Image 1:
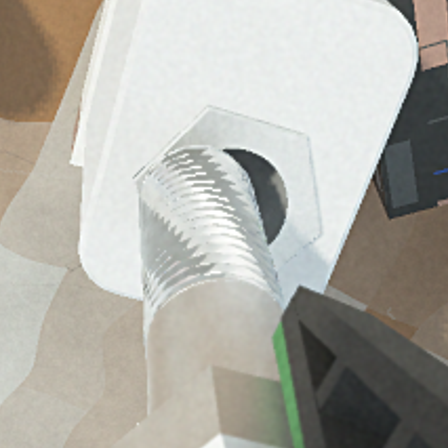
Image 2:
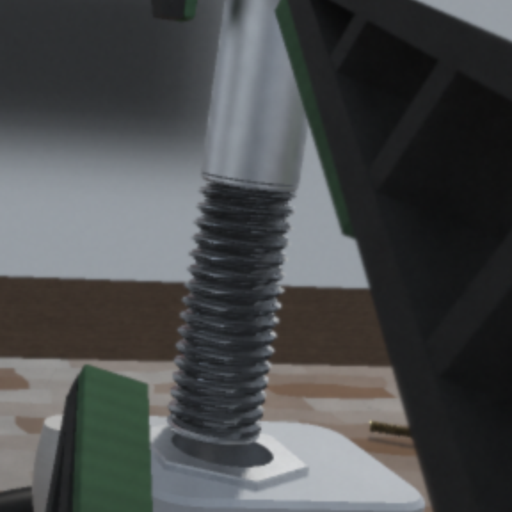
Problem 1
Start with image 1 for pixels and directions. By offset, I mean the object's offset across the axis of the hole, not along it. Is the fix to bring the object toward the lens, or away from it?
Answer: Away from the lens, 3.3 mm.
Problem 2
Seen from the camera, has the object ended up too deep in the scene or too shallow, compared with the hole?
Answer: Too shallow
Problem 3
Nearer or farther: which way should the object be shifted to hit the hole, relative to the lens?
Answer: Farther
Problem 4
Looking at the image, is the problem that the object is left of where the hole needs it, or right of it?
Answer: It's left of it.
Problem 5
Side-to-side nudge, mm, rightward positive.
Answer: 5.3 mm
